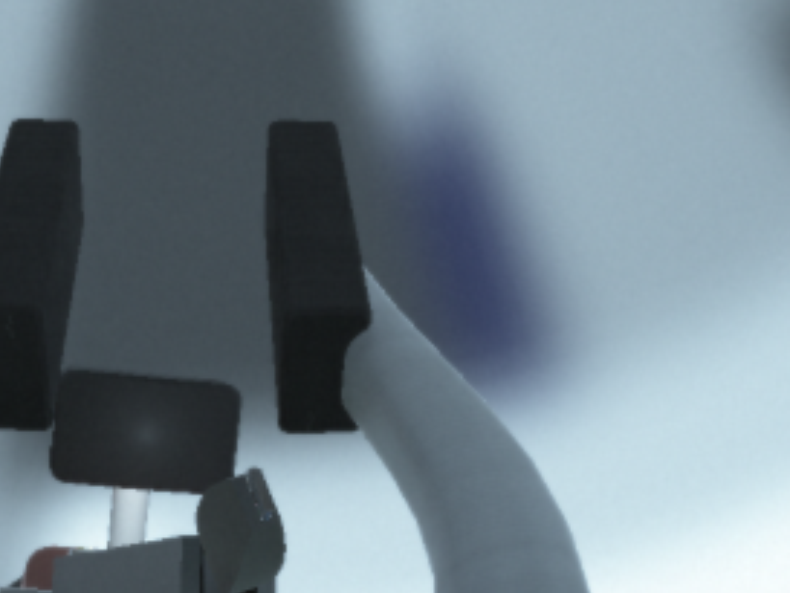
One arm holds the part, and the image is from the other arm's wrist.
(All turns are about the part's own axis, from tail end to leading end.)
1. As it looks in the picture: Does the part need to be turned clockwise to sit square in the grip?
Yes
